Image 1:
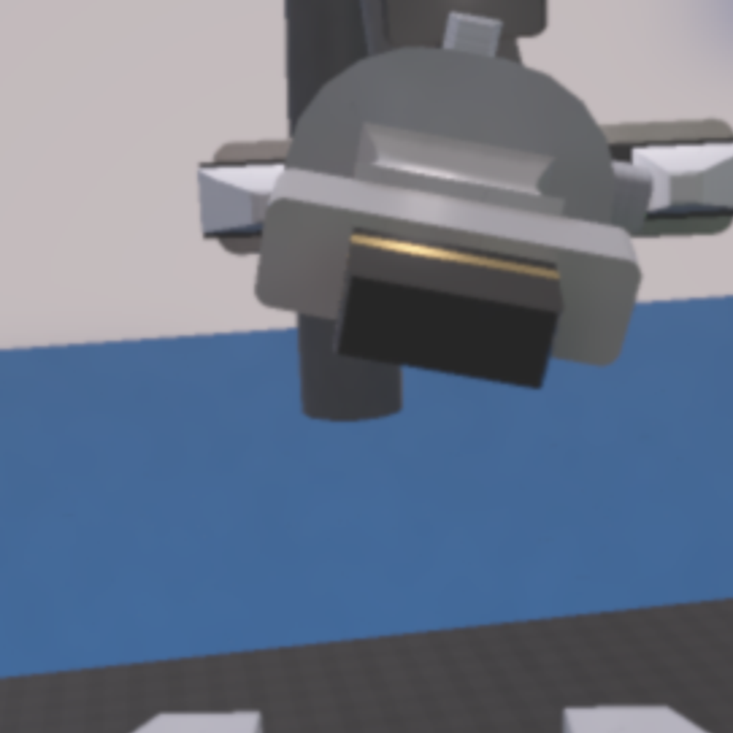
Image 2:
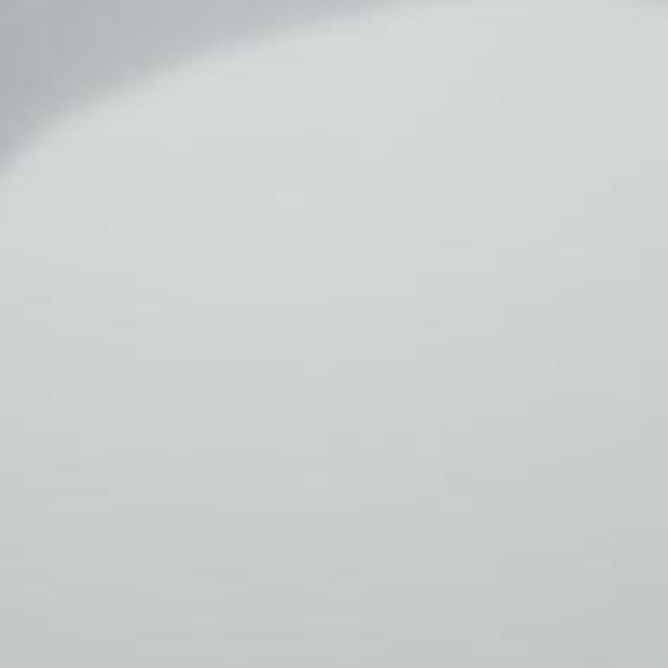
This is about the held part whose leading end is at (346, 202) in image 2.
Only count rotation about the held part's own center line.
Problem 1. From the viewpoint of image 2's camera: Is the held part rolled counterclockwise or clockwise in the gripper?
Counterclockwise
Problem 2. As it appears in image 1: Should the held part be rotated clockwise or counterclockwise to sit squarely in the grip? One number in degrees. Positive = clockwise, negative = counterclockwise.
-13
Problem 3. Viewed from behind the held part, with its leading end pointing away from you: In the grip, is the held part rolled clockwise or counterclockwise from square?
Counterclockwise
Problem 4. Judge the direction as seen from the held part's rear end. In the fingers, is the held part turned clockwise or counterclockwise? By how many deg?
13° counterclockwise
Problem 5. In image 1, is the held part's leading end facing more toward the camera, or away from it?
Toward
